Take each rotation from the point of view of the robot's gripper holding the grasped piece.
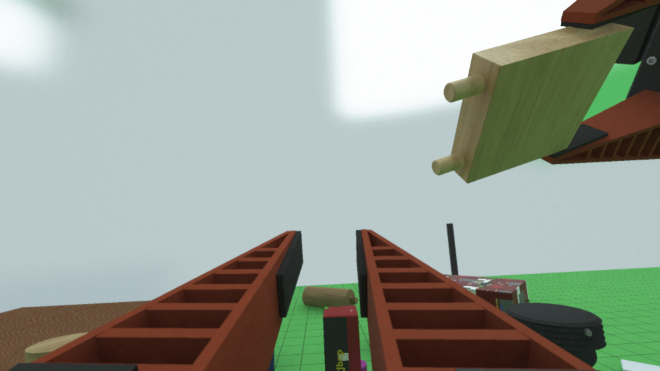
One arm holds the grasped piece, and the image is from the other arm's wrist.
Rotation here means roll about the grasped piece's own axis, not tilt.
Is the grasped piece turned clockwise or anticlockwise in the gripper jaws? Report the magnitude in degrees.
7° anticlockwise
